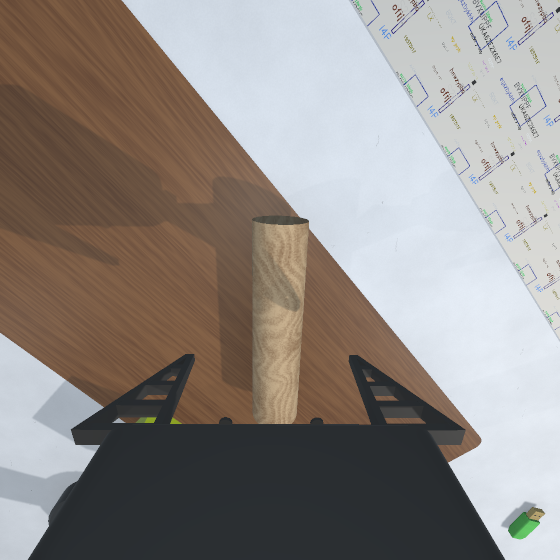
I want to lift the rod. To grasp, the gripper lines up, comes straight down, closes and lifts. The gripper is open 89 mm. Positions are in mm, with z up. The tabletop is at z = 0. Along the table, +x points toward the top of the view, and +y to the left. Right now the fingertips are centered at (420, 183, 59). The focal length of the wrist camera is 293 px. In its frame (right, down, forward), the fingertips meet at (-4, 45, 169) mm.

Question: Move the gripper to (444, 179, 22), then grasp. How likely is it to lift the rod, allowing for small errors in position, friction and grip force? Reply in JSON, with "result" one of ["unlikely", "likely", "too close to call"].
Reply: {"result": "likely"}

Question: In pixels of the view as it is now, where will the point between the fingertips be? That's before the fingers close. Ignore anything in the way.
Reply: (278, 293)

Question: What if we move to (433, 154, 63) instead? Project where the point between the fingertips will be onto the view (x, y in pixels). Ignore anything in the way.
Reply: (325, 342)

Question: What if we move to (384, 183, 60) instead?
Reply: (272, 407)
